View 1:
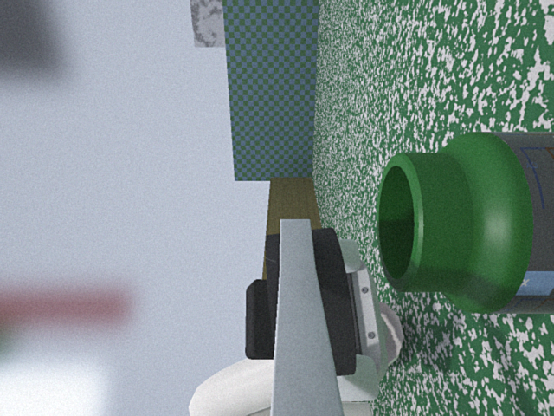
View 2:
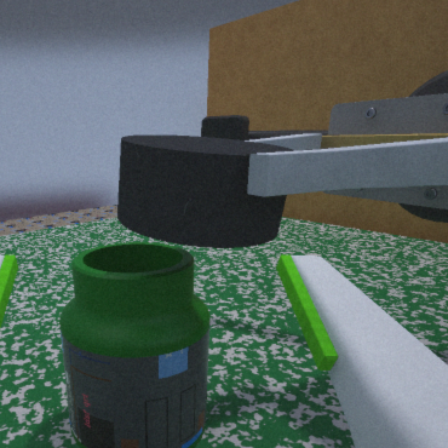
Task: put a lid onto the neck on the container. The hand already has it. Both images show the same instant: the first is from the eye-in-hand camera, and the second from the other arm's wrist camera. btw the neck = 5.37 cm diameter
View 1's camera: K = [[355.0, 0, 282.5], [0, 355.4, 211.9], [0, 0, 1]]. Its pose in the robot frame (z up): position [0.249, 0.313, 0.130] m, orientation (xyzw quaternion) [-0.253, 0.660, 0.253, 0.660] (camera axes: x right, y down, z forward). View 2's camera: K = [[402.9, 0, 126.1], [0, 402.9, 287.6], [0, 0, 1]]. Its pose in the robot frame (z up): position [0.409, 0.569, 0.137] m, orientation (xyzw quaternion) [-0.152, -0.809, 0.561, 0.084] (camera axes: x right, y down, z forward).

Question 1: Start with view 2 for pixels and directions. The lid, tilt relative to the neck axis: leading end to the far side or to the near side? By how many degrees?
4° to the far side

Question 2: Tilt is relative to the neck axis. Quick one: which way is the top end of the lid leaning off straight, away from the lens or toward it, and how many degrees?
Toward the lens, 4°

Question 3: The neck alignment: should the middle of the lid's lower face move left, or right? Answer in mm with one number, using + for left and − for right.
25.5

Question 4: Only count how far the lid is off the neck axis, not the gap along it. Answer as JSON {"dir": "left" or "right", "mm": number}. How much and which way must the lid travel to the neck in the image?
{"dir": "left", "mm": 25.5}

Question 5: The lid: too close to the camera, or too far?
Too close
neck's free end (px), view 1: (393, 222)
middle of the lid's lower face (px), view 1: (341, 297)
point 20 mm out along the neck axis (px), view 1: (342, 222)
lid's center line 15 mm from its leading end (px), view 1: (305, 301)
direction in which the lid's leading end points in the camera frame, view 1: [0.99, -0.12, -0.02]
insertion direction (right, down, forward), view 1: [1.00, 0.00, 0.00]
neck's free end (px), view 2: (132, 256)
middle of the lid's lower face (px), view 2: (195, 221)
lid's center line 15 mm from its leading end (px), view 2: (201, 180)
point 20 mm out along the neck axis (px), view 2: (131, 211)
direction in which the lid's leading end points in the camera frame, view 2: [-0.06, 0.90, 0.43]
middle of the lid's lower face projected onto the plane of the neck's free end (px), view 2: (194, 270)
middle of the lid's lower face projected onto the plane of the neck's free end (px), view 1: (387, 297)
